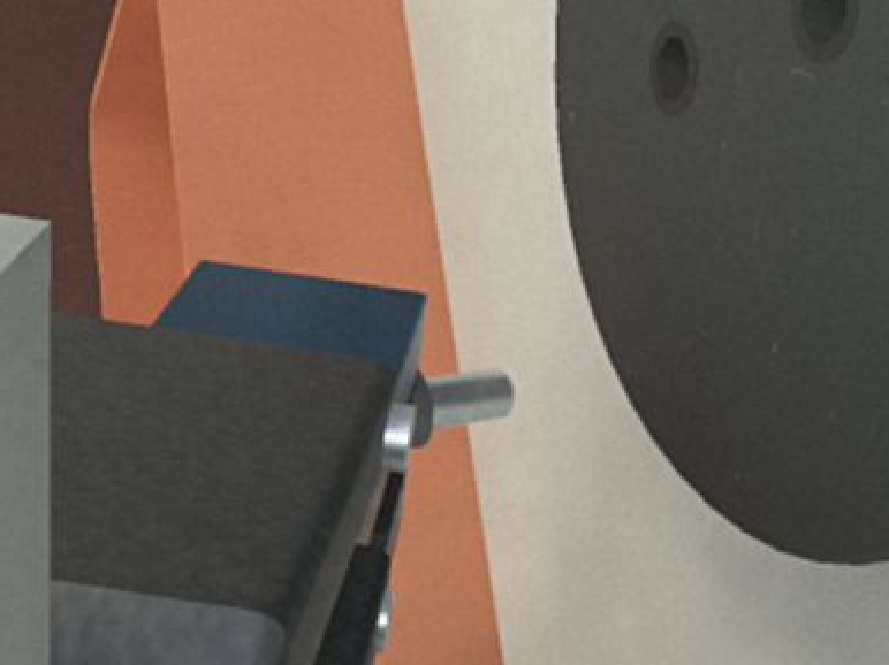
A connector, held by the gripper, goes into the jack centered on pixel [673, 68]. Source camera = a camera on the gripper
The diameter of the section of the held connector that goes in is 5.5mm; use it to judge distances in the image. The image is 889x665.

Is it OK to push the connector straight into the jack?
Not yet. Tilt the connector's back end 3° toward the top of the picture and 6° to the far side, pivoting on its leading end. Shift the connector 31.2 mm toward the top of the picture and 31.2 mm to the near side. Then push it straight in.
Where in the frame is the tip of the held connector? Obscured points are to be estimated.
[506, 391]
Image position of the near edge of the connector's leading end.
[515, 392]
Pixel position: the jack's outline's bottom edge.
[674, 101]
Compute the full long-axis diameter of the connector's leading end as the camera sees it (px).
35
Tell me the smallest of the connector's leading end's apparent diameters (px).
16
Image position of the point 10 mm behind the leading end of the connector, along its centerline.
[423, 404]
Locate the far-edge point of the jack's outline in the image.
[657, 73]
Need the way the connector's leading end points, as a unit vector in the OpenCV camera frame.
[0.88, -0.09, 0.47]
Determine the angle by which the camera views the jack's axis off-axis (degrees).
61
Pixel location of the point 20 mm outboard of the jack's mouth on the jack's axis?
[466, 66]
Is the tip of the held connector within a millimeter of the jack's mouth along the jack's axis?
no
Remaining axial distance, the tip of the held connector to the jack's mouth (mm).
4.7 mm
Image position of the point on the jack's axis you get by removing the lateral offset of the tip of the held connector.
[627, 68]
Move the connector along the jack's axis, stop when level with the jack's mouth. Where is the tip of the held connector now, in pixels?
[545, 388]
